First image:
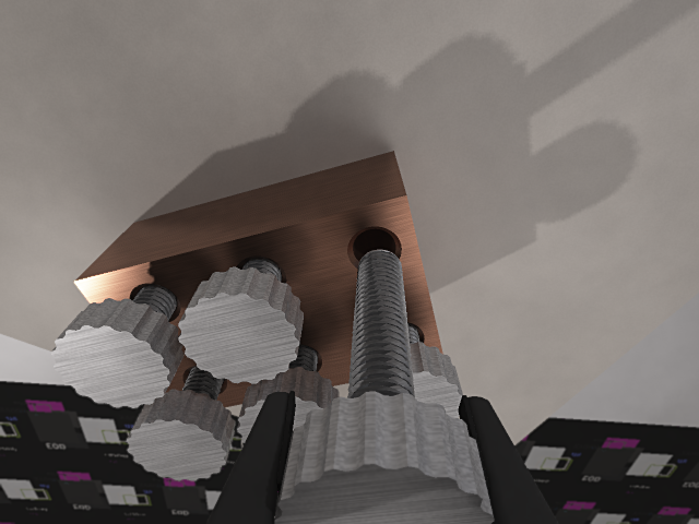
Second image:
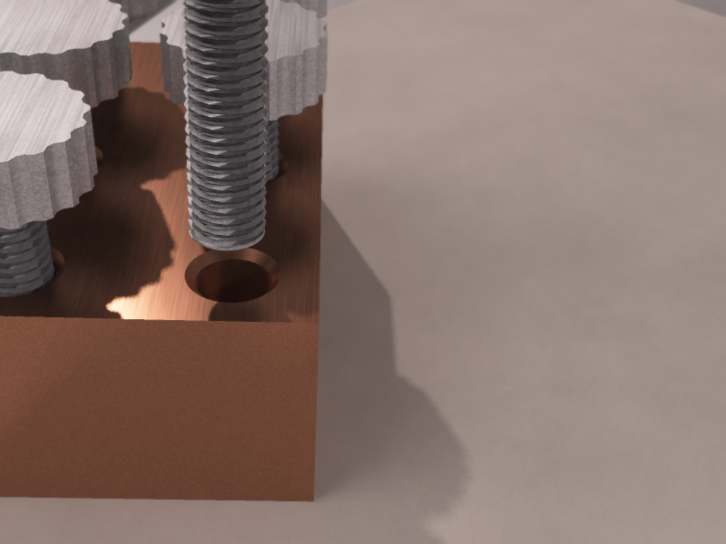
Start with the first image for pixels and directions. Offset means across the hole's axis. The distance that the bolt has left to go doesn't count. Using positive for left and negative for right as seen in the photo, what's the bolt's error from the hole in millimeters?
-1 mm
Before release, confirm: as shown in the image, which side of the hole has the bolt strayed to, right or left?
Right
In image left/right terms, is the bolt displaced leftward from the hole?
No
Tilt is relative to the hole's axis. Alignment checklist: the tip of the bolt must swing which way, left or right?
left
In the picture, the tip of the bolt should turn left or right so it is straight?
left
